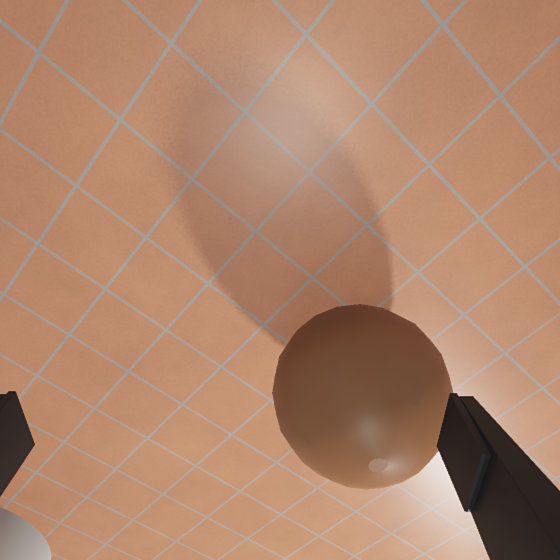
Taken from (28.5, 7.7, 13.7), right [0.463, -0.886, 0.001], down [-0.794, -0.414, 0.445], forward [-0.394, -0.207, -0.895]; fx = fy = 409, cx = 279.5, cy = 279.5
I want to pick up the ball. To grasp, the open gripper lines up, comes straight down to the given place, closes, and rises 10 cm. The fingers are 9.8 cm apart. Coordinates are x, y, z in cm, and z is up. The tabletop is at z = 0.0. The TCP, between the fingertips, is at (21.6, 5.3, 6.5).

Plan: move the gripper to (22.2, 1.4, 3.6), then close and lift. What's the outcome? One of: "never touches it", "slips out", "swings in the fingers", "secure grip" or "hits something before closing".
secure grip

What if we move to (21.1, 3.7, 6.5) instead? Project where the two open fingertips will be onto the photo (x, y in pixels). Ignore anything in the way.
(86, 453) and (479, 454)

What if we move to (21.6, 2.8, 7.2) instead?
(117, 476) and (536, 477)

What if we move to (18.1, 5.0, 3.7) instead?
(60, 427) and (352, 428)
